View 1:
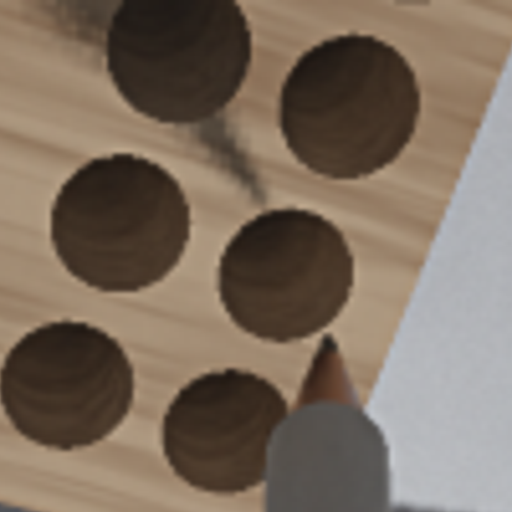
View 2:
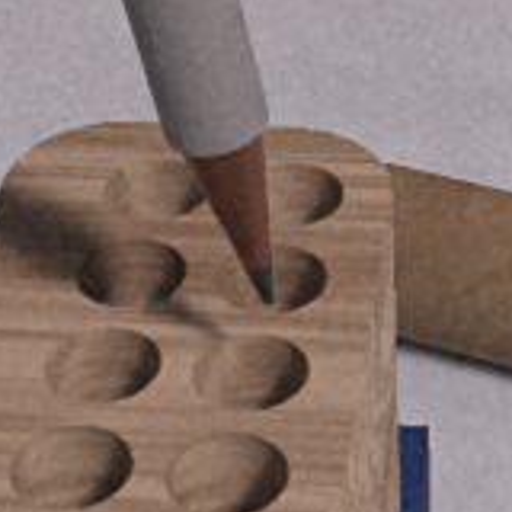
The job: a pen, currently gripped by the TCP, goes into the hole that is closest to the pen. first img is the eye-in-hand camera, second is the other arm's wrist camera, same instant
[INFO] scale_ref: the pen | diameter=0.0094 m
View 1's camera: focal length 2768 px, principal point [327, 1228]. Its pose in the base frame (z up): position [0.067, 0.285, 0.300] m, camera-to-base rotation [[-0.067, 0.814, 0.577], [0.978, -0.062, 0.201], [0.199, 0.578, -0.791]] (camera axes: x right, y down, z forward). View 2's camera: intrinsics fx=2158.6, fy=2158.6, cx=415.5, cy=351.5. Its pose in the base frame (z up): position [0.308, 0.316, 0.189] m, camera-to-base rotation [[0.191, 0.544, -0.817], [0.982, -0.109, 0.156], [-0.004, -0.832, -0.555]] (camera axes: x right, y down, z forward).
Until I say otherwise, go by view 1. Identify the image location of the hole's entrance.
[286, 276]
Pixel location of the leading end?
[327, 338]
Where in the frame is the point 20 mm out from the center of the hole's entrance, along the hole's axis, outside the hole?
[324, 383]
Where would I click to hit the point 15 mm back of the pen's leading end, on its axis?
[327, 423]
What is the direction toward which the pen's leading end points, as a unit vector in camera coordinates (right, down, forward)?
[0.00, -0.67, 0.74]
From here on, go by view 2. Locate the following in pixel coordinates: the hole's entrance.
[250, 371]
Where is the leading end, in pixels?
[268, 302]
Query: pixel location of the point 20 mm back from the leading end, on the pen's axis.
[219, 133]
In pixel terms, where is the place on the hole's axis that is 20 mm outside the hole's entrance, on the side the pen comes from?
[236, 204]
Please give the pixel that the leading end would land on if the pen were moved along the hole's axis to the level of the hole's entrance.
[274, 376]
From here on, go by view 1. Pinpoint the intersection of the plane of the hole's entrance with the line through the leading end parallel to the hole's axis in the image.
[310, 291]
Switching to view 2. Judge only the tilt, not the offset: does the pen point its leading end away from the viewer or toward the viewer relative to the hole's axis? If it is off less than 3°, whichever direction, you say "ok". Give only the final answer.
ok
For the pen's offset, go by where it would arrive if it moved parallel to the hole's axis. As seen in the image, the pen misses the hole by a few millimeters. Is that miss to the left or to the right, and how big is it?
To the right, 2 mm
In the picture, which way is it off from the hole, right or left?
right
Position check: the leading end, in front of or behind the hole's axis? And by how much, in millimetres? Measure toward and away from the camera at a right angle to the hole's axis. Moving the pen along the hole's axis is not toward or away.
1 mm in front
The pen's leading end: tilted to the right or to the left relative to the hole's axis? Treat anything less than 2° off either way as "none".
Right
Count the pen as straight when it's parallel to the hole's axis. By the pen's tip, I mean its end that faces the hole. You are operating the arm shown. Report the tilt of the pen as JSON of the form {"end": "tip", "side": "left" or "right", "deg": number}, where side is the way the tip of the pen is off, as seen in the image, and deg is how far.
{"end": "tip", "side": "right", "deg": 9.0}
